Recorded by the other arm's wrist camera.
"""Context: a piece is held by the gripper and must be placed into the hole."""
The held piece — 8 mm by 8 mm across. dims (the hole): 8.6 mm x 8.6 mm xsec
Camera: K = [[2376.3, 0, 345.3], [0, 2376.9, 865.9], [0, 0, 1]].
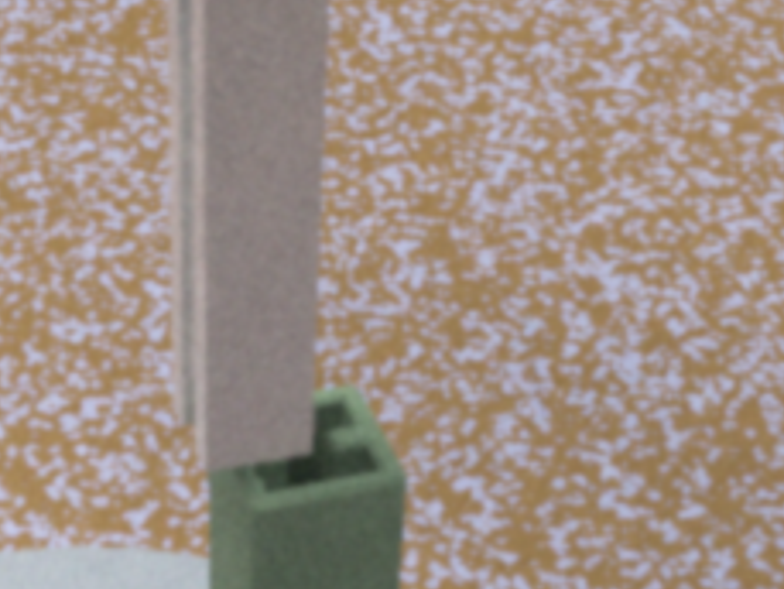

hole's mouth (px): (306, 442)
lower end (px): (241, 429)
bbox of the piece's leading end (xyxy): [174, 390, 310, 469]
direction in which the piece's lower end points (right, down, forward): [-0.04, 0.68, 0.74]
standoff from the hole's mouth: 1.8 mm
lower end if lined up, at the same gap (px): (306, 423)
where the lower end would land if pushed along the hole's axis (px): (241, 448)
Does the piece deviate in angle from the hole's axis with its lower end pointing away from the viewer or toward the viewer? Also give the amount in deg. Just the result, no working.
1 deg toward
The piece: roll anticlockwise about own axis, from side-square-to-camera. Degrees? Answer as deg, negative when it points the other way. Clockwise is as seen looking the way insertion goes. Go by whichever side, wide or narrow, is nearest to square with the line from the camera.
+18
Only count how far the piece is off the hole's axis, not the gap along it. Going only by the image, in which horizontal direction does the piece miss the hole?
Leftward
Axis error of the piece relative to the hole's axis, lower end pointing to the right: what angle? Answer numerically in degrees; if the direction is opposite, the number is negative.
0
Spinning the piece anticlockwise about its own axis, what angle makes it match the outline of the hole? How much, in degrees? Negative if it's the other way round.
0
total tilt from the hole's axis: 1 deg
